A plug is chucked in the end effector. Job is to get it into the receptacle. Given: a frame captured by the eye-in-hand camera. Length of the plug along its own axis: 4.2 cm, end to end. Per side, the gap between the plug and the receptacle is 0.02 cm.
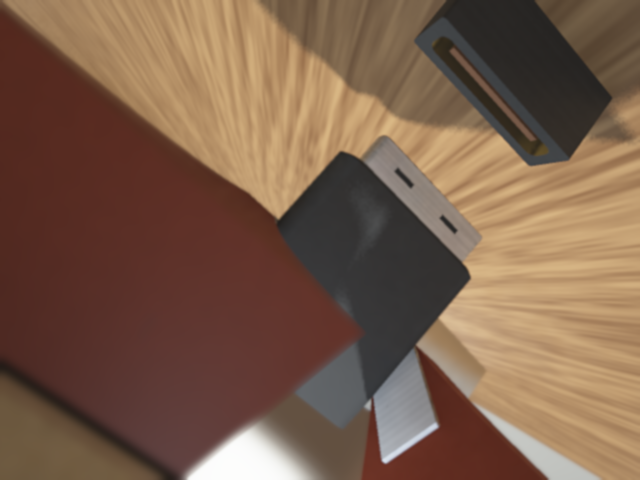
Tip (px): (432, 188)
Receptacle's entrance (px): (491, 100)
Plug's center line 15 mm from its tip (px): (377, 251)
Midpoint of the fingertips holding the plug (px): (327, 301)
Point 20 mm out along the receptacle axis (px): (422, 191)
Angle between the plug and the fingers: 68°
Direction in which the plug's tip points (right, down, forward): [0.66, -0.75, 0.09]
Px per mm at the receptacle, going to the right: 6.0
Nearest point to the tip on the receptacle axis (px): (437, 170)
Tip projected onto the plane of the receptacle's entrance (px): (480, 124)
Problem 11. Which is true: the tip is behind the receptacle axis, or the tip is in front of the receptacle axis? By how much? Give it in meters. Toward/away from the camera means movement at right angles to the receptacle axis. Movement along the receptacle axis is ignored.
0.008 m behind
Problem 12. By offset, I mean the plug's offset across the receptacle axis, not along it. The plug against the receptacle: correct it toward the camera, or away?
toward the camera
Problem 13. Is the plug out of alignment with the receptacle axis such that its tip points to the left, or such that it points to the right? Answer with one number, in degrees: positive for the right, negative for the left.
4
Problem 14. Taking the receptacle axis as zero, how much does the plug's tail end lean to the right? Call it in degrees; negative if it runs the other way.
-4
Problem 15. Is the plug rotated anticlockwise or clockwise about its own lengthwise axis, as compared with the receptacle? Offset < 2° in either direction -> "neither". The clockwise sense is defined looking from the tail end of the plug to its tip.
neither
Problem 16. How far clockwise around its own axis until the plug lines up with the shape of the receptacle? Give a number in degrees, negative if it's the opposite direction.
0
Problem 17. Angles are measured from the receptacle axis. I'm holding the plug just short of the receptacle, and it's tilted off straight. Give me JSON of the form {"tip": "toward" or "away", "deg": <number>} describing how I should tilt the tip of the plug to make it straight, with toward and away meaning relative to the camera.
{"tip": "away", "deg": 3}
